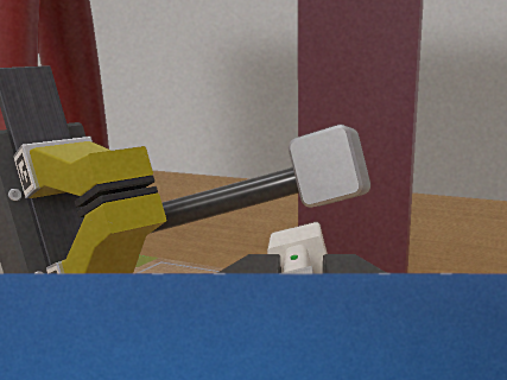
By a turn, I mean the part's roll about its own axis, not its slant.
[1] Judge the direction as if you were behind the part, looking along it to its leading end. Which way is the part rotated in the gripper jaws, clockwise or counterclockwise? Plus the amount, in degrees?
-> 14° counterclockwise
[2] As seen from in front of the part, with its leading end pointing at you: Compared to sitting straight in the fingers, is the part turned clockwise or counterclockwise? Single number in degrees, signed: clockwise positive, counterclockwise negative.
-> 14
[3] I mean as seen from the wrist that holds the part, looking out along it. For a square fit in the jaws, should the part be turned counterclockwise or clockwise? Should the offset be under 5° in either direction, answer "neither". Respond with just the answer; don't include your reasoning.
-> clockwise
